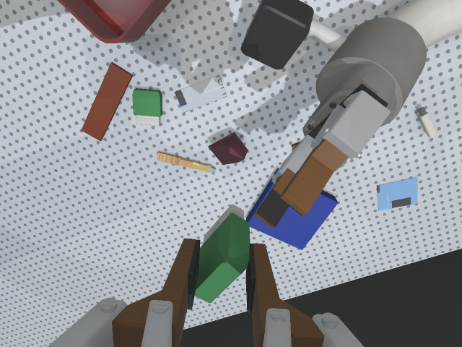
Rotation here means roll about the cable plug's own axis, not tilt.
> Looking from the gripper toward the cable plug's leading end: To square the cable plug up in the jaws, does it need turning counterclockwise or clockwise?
Counterclockwise
